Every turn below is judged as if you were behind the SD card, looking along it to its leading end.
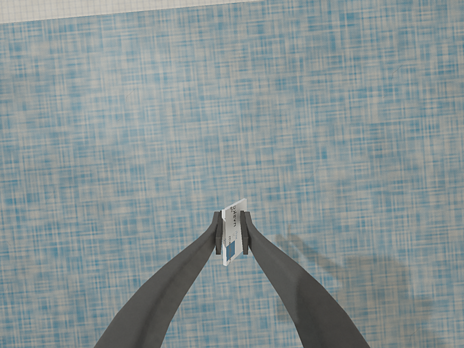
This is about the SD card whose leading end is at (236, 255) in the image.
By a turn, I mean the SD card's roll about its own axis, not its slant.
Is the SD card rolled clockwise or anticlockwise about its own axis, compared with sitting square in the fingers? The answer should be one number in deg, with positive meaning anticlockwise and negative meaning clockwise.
-32
